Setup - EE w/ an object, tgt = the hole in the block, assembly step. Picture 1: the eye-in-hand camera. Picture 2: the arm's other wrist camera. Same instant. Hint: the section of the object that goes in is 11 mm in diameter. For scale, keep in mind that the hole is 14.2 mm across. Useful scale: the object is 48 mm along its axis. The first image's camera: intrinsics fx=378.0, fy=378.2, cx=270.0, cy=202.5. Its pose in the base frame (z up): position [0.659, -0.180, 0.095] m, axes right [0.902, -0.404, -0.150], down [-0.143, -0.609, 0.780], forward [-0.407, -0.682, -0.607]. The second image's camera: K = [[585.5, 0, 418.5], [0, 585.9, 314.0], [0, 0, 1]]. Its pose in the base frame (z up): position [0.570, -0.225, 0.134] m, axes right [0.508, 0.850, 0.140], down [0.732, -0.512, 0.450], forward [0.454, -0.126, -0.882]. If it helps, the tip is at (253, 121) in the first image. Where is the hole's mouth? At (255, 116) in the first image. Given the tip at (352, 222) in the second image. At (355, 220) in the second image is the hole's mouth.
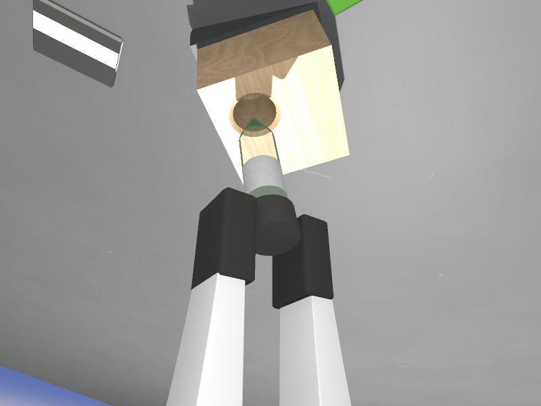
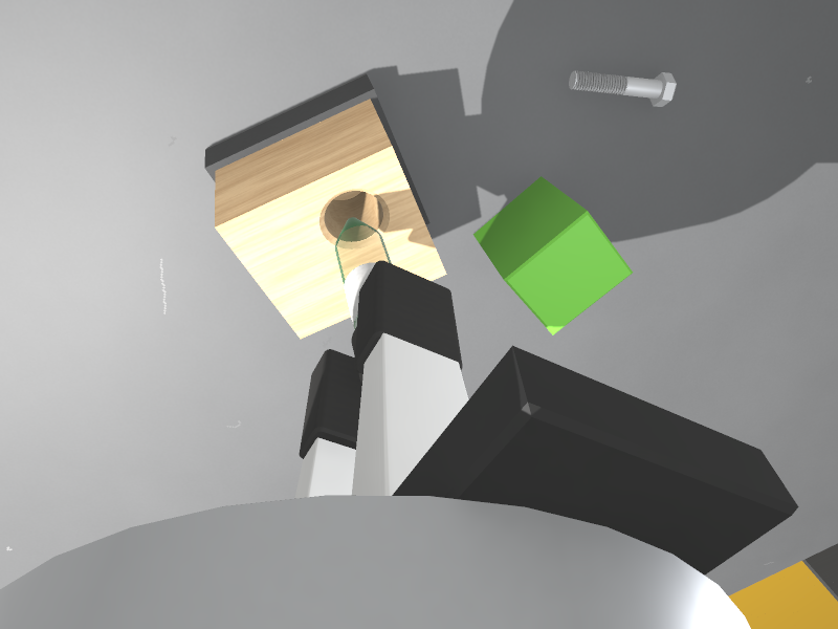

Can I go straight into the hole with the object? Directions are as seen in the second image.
Yes. It's lined up and straight, so guide it straight in.
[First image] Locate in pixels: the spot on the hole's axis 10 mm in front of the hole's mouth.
(258, 135)
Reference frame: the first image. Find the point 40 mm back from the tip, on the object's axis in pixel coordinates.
(269, 215)
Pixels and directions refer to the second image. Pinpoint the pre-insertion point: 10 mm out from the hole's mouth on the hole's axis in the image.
(362, 244)
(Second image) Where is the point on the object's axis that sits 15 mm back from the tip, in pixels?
(363, 260)
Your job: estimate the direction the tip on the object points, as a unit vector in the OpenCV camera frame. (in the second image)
[-0.24, -0.66, 0.71]
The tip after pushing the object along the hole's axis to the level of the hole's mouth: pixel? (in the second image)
(351, 218)
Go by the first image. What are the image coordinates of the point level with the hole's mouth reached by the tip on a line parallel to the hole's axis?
(253, 118)
